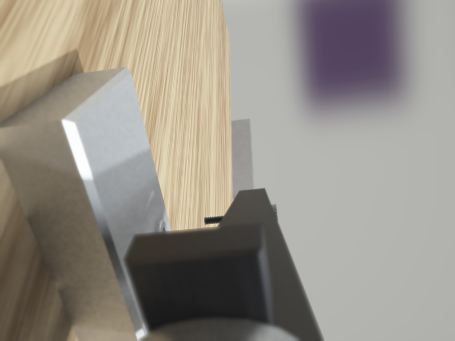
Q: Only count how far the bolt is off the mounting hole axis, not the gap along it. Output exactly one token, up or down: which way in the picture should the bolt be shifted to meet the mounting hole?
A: down
